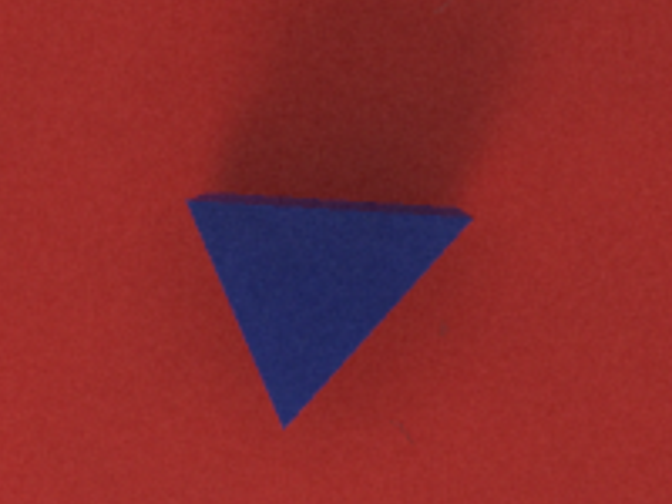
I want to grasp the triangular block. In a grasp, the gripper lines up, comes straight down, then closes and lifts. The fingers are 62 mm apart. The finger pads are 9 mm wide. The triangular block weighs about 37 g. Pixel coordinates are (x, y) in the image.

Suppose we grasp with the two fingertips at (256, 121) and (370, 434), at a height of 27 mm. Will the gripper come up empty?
No.
